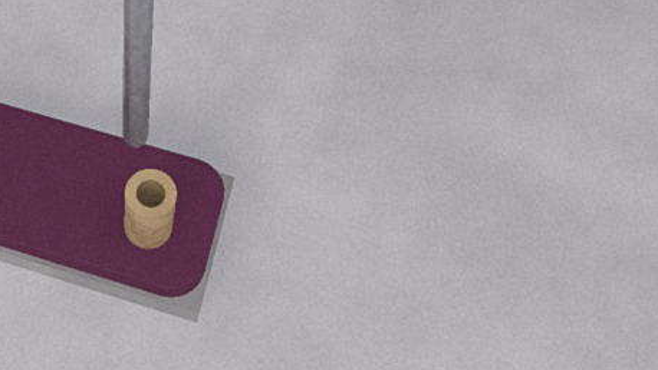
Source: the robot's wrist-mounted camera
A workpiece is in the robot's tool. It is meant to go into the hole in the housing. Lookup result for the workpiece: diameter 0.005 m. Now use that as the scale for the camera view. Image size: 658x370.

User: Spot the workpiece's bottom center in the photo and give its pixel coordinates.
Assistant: [135, 144]
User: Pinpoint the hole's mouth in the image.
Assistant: [150, 192]
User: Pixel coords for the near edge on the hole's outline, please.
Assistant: [150, 206]
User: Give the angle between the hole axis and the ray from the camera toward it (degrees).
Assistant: 24°
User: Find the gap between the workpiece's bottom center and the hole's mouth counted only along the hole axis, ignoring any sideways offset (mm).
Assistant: 17.9 mm
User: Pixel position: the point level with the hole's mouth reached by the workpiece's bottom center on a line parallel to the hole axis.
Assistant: [134, 181]
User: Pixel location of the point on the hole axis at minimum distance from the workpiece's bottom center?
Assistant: [153, 155]
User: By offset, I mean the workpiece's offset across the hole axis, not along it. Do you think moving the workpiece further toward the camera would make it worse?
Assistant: No
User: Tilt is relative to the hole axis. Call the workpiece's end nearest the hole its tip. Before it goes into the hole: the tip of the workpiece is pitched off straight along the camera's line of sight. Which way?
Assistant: Toward the lens
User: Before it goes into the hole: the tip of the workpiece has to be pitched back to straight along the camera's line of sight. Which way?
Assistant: Away from the lens
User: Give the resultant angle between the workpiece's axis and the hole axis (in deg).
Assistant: 6°
